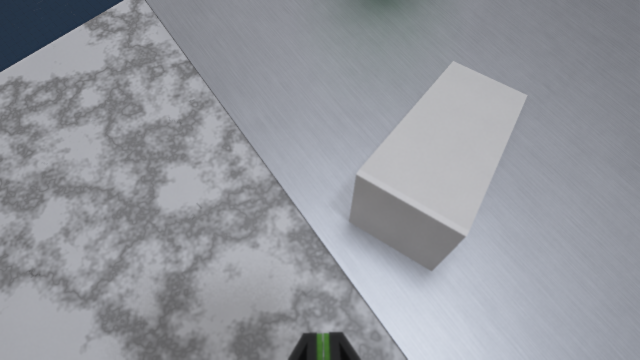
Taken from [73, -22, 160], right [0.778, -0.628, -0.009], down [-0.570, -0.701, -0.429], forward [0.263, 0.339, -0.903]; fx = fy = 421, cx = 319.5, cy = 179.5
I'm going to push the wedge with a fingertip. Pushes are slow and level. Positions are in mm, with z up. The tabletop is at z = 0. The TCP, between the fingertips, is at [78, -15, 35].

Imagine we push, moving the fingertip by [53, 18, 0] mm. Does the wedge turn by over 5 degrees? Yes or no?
No

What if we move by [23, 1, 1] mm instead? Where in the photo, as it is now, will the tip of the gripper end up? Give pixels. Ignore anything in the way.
[381, 289]

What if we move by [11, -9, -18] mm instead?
[367, 350]
